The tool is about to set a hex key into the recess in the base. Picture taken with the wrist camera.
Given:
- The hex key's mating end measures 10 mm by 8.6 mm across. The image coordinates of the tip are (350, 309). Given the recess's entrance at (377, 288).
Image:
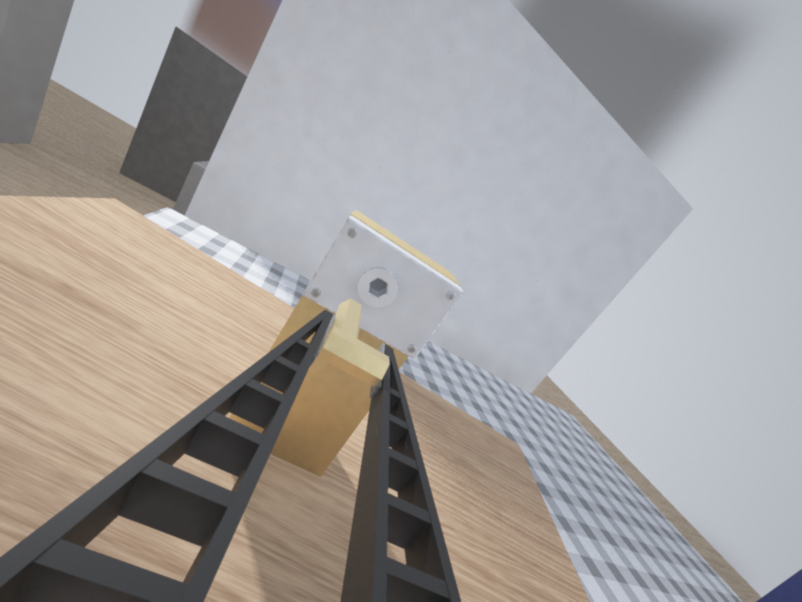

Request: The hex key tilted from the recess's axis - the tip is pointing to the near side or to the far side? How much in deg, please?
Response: 4° to the far side

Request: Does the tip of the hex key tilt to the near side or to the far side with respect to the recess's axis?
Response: far side
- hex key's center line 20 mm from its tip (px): (346, 326)
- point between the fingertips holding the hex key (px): (356, 334)
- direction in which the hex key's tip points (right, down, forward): [-0.07, -0.26, 0.96]
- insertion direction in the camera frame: [-0.04, -0.31, 0.95]
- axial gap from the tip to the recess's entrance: 41 mm
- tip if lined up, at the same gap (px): (375, 316)
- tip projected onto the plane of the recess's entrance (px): (358, 283)
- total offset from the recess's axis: 10 mm
